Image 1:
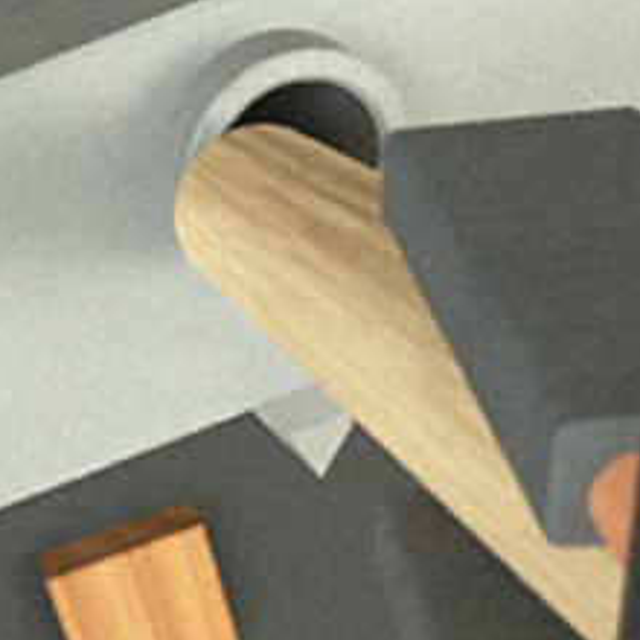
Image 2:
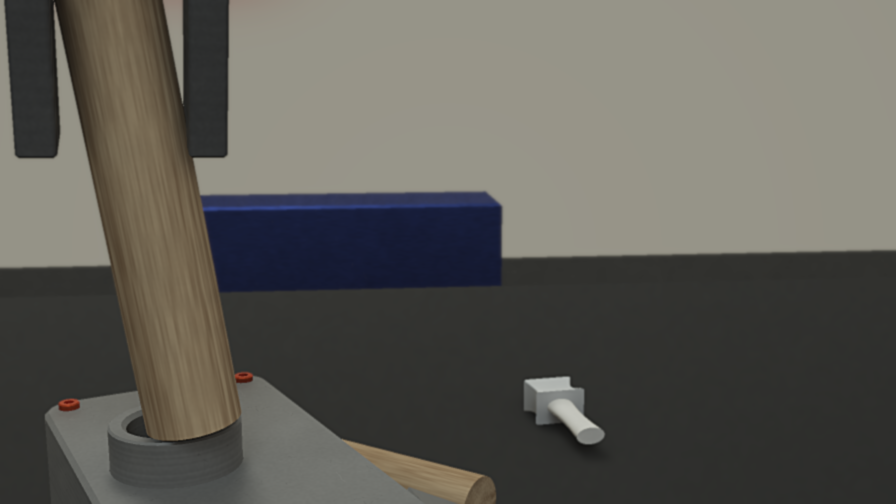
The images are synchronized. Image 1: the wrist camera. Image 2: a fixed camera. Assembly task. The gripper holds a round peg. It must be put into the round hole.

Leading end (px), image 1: [256, 208]
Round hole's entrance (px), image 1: [301, 165]
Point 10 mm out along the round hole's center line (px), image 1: [338, 199]
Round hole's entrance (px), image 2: [175, 419]
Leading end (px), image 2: [194, 420]
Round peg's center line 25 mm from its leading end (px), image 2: [168, 293]
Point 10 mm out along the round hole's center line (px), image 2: [172, 369]
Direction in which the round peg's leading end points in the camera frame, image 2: [0.13, 0.97, 0.23]
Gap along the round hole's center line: 0.0014 m
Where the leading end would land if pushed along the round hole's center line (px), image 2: [194, 427]
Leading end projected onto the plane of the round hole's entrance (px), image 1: [251, 203]

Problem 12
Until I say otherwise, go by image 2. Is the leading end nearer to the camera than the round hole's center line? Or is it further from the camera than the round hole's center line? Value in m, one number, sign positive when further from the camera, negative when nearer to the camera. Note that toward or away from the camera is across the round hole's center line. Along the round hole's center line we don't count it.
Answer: -0.0055

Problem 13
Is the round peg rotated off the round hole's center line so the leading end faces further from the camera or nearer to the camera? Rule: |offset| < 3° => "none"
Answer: none

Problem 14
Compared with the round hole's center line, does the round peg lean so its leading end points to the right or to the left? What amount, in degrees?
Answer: Right, 8°

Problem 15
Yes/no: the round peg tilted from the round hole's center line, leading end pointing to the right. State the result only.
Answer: Yes
